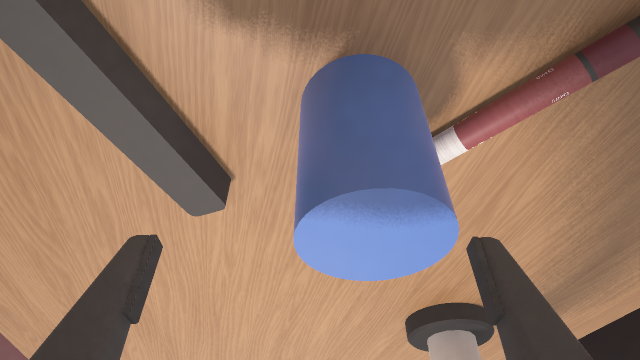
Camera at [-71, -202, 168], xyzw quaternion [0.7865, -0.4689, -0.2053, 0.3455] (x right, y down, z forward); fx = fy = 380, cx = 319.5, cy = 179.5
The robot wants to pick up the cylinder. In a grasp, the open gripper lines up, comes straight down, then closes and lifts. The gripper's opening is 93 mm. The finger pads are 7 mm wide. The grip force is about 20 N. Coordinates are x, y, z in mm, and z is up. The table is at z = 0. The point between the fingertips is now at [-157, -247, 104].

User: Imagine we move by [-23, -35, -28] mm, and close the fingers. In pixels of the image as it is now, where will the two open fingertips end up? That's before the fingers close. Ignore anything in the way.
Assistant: [252, 233] and [472, 235]

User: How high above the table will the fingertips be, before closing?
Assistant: 77 mm

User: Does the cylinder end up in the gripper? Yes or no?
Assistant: Yes

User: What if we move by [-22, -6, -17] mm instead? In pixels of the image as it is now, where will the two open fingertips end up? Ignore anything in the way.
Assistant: [176, 235] and [425, 237]

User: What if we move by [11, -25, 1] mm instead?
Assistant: [251, 244] and [556, 246]

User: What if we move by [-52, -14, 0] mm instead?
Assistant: [168, 312] and [400, 313]
